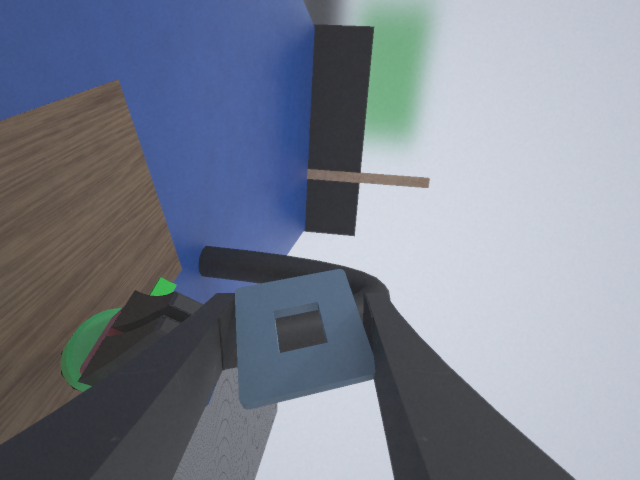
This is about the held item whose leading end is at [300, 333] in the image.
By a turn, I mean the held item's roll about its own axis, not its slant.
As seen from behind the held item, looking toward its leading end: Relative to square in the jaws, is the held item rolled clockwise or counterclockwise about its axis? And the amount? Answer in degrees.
13° counterclockwise
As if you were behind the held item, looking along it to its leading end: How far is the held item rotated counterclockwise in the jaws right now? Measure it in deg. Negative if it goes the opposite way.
13
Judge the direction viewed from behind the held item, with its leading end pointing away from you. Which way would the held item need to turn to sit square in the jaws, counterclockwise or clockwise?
Clockwise
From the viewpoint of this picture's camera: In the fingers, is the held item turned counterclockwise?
Yes
